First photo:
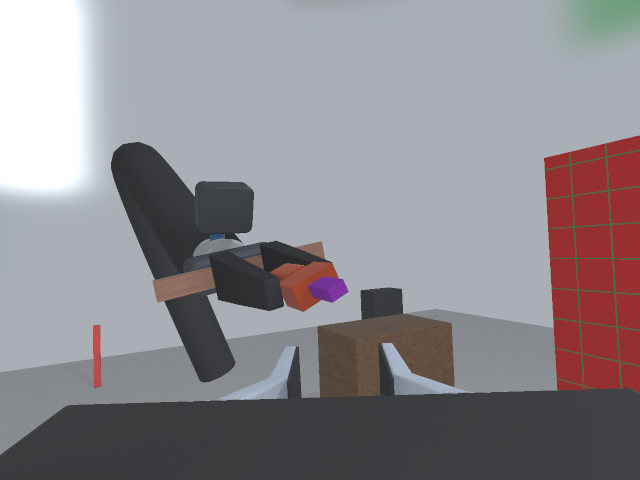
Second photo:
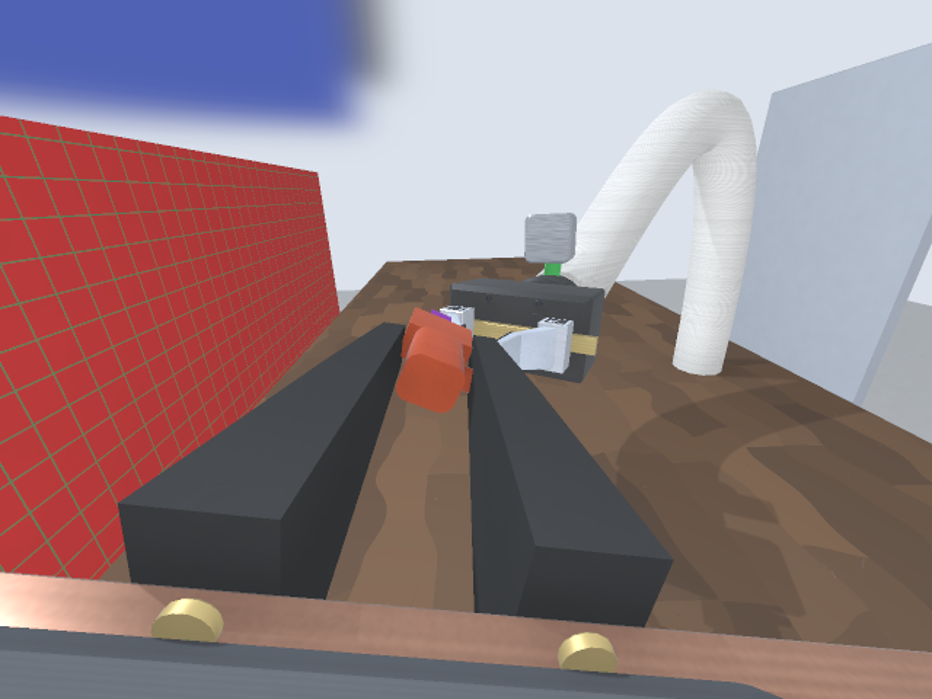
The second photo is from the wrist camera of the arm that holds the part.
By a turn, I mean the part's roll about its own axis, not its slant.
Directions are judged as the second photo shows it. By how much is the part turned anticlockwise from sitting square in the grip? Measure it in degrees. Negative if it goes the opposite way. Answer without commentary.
-15

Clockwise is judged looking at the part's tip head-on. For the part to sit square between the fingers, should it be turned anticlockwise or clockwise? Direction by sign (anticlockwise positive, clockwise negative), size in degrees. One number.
-15

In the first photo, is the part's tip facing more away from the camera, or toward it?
Toward
